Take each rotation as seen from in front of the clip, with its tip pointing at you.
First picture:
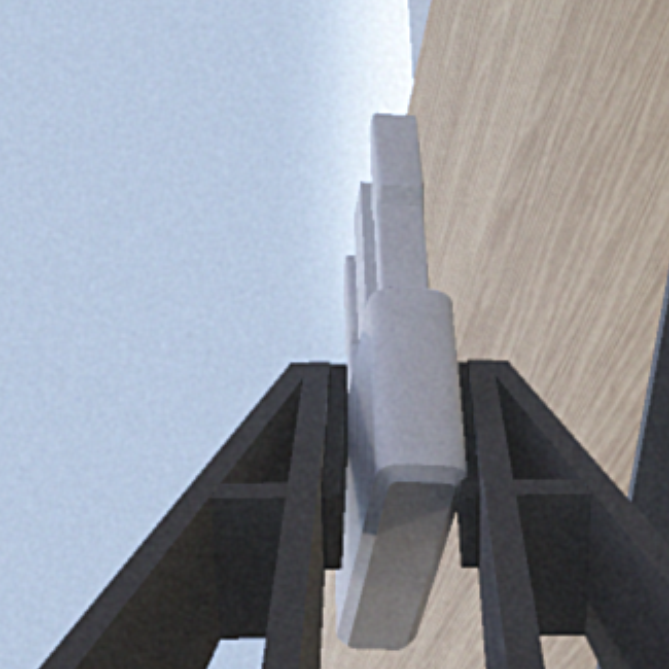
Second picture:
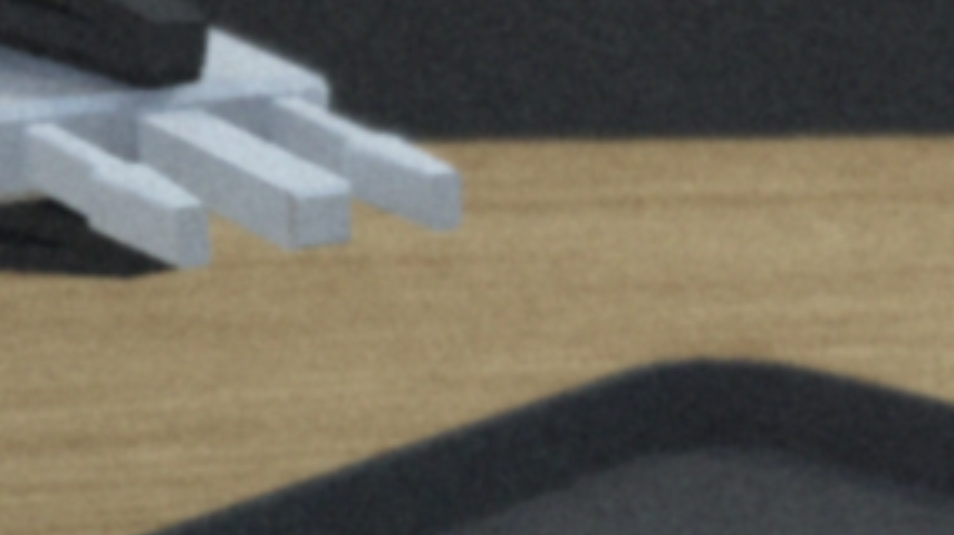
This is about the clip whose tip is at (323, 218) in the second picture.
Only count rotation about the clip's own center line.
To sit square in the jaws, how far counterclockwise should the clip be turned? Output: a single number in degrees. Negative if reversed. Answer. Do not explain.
-9.0
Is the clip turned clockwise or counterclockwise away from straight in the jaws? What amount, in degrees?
9.0 deg counterclockwise
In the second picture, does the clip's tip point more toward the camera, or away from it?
Toward
